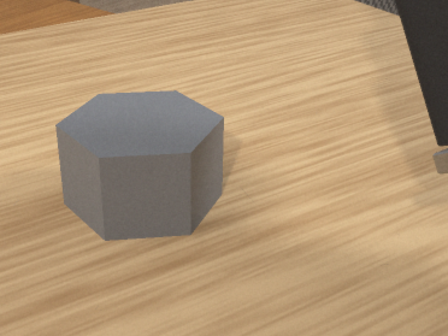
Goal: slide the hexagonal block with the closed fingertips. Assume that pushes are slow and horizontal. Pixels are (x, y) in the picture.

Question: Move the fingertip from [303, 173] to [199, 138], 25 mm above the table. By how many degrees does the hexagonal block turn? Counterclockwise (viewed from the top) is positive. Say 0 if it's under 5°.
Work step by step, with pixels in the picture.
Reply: In the picture, it goes mostly left.
The center of mass is at [142, 161]. Projected to the push's height, it's at [142, 146].
The push's line passes above the center of mass.
Pushing left, above the center of mass, turns it counterclockwise.
Answer: 27
